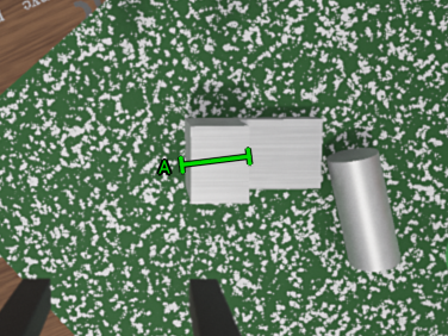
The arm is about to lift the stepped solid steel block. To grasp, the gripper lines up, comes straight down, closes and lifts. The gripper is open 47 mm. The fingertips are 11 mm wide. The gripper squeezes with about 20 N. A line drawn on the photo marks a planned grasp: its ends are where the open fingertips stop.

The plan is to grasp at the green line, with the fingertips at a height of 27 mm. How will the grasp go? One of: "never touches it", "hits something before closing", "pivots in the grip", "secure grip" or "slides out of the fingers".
secure grip
